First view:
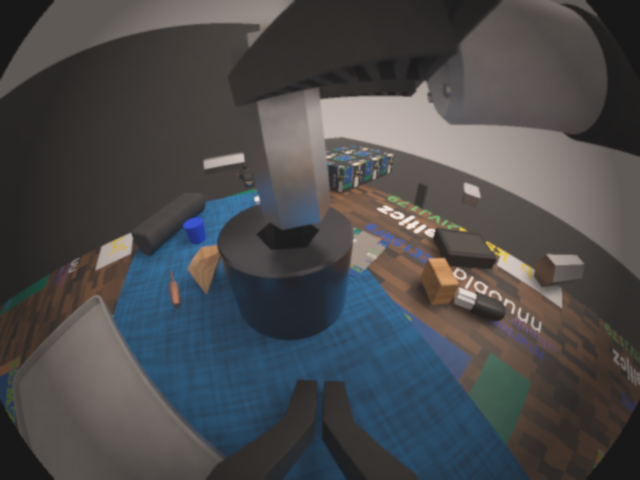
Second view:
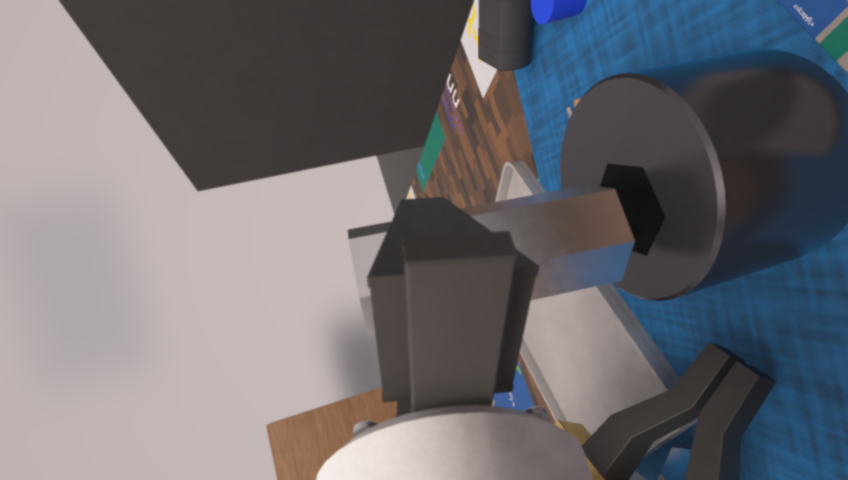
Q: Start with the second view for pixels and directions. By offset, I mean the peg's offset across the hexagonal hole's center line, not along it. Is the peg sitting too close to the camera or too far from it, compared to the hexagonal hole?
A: Too close

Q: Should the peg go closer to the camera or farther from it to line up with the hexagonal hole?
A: Farther

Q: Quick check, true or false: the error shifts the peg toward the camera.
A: True

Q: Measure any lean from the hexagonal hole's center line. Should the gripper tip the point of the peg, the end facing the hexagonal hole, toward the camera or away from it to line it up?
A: Away from it

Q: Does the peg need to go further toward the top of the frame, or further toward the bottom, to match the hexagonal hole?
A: Further toward the top

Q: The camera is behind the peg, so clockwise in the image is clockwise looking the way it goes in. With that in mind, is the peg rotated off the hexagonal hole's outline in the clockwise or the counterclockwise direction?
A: It's rotated off in the counterclockwise direction.

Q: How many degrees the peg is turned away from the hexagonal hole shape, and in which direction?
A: 3.4° counterclockwise

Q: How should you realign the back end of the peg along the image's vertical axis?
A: Tilt it down

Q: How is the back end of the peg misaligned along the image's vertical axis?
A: Tilted up
